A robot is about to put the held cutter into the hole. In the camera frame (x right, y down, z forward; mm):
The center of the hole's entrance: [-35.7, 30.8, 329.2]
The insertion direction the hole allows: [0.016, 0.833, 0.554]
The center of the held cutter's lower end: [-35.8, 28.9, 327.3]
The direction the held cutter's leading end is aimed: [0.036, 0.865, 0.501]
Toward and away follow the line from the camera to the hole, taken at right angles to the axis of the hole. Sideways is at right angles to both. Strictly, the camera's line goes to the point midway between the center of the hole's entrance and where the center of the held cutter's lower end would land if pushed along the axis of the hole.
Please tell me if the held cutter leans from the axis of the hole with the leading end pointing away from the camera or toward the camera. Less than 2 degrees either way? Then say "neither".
Toward
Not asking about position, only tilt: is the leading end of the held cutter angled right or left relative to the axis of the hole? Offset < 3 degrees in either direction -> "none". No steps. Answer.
none
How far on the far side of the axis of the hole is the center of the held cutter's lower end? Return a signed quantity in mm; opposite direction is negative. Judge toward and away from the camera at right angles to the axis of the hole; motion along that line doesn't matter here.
-0.6
